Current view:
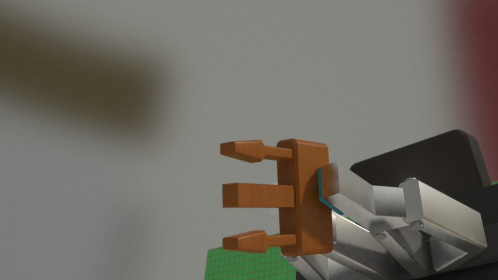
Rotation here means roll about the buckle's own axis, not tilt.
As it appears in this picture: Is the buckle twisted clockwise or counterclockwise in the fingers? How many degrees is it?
12 deg clockwise
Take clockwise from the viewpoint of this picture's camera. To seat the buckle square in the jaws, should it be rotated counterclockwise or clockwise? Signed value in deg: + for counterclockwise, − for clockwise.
12
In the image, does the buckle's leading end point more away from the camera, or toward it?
Toward
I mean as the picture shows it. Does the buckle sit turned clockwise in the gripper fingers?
Yes
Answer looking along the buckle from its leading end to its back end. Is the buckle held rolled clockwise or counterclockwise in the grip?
Clockwise
